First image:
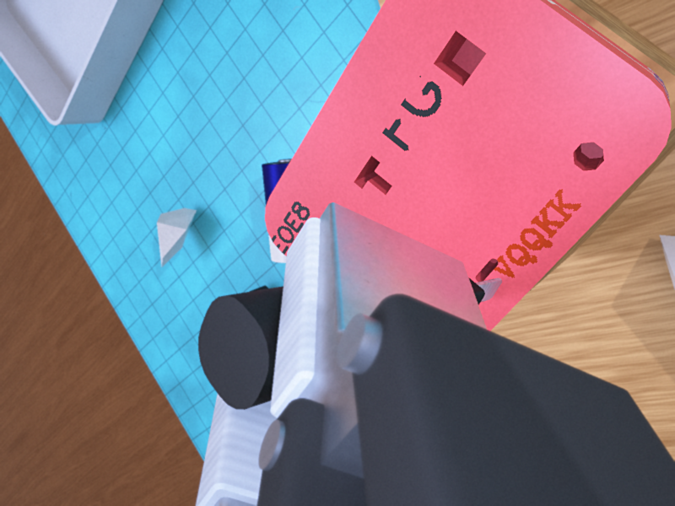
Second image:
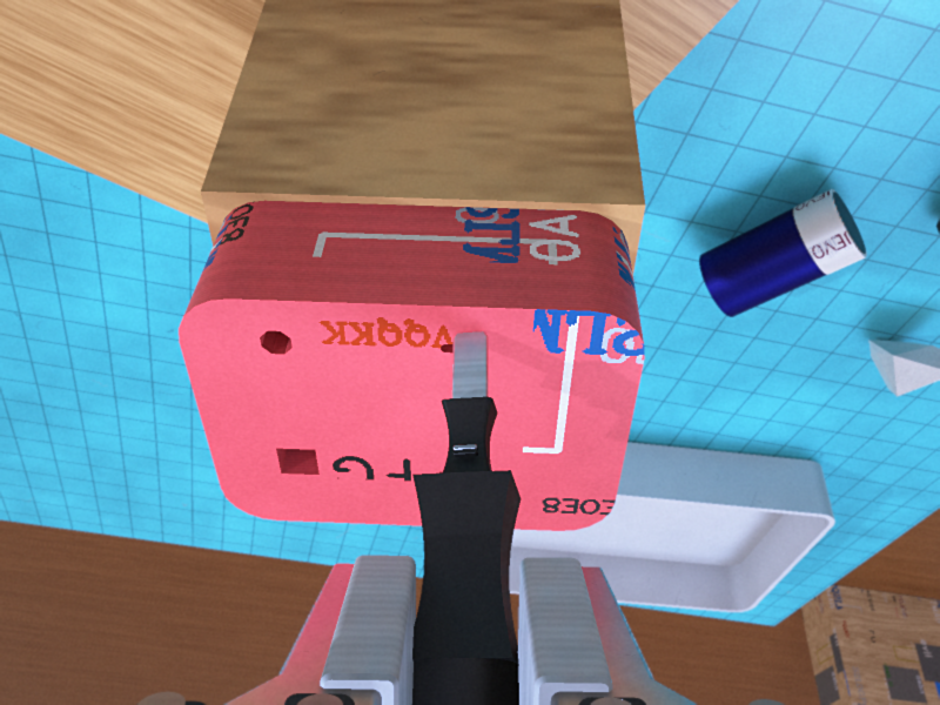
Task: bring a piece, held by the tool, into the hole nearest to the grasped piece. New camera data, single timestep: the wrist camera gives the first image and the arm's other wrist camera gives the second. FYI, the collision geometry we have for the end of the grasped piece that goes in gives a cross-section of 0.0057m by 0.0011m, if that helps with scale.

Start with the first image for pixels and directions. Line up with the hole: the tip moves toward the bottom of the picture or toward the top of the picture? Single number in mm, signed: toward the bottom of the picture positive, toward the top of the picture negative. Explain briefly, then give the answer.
Tip at [495, 288], hole at [486, 270]
Gap along the axis ≈ 0.4 mm
Pushed straight in, it lands at [496, 287]
Its miss has a component of 15.7 px toward the bottom of the picture
Scale that way ≈ 4.44 px/mm
Offset = 15.7 / 4.44 = 3.5 mm
Answer: -3.5
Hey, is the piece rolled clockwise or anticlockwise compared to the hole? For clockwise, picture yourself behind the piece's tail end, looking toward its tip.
anticlockwise
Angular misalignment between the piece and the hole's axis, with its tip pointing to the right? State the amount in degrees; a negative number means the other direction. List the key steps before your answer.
Tip at [495, 288]
50 mm back along its center line: [331, 328]
If it were straight, that would be at [418, 412]
The difference has a component of 99.0 px to the left
At about 6.47 px/mm, that's 99.0 / 6.47 = 15.3 mm
Its tail end leans asin(15.3 / 50) = 18° that way, so its tip points to the right
Answer: 18
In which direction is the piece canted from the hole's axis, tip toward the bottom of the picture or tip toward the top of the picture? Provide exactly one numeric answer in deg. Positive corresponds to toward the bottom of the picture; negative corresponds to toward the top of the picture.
10
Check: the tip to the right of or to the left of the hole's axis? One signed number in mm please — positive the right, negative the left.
2.2
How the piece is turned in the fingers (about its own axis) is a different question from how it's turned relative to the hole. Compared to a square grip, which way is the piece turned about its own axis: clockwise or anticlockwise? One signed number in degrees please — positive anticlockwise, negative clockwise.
9
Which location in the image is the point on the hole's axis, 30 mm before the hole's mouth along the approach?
[445, 328]
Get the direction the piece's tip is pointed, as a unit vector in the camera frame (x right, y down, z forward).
[0.68, -0.08, 0.73]
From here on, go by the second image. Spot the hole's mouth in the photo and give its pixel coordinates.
[460, 348]
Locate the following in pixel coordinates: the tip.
[470, 333]
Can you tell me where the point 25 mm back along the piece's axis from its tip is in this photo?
[468, 482]
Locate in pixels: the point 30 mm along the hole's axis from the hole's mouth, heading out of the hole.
[450, 494]
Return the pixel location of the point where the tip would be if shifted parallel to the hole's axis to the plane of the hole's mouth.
[470, 332]
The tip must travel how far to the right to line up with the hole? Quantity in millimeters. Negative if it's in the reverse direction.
-1.6
